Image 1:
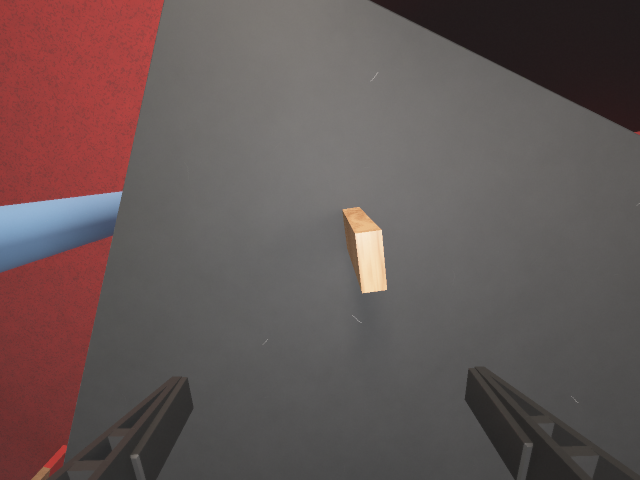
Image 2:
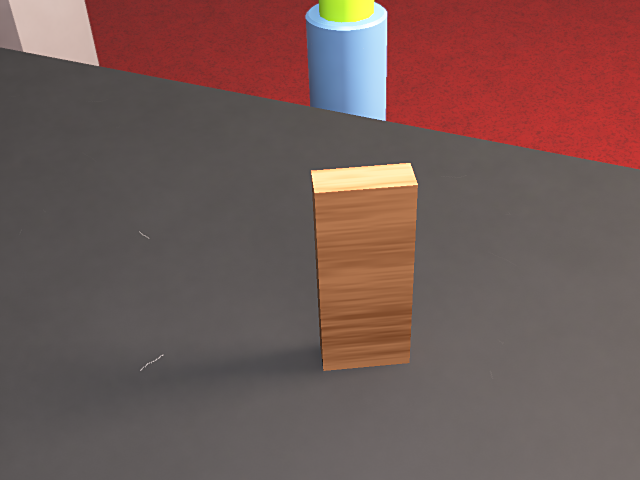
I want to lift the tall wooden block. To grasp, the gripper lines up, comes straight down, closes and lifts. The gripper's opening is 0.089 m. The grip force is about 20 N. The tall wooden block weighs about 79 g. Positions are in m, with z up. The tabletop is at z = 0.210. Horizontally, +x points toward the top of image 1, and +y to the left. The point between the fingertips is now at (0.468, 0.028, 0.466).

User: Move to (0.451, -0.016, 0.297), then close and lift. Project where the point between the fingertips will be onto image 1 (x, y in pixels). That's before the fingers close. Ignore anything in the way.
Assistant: (369, 262)

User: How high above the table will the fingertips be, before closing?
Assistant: 0.087 m

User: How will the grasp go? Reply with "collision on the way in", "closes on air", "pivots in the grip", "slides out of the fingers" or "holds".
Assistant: holds

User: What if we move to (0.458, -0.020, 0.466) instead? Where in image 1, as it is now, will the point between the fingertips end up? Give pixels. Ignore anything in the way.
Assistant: (470, 412)

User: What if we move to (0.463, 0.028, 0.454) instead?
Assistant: (326, 374)

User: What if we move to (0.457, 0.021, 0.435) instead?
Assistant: (341, 355)

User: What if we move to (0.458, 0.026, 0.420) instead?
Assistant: (328, 331)
